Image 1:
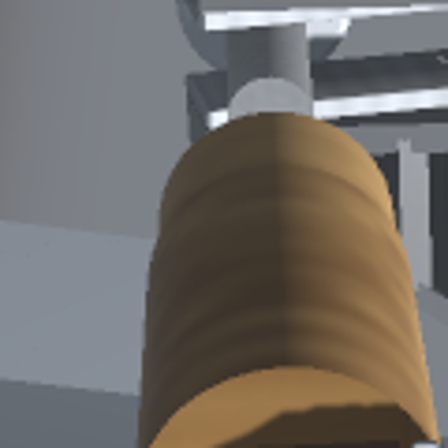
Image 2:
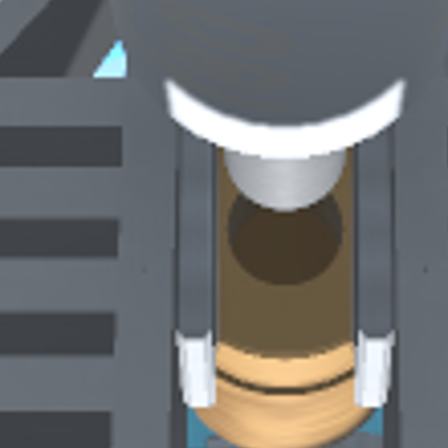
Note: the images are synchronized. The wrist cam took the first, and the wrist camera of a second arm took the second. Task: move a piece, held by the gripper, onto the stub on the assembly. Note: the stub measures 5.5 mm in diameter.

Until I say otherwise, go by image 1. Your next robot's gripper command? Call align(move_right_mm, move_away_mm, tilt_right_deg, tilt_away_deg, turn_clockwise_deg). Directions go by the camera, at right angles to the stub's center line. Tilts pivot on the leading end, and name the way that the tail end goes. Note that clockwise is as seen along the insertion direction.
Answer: align(0.0, 0.0, 0, 0, 0)
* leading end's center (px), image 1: (276, 222)
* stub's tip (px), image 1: (270, 119)
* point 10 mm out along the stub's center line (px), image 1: (273, 170)
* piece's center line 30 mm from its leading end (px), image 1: (287, 435)
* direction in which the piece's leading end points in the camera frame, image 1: [-0.06, -0.44, 0.90]
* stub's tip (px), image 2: (285, 149)
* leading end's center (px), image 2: (285, 228)
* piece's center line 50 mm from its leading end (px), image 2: (285, 368)
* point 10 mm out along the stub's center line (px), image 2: (285, 193)
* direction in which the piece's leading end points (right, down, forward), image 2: [0.00, -0.26, -0.97]
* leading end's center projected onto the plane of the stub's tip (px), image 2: (285, 149)
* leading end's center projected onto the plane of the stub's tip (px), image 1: (270, 119)
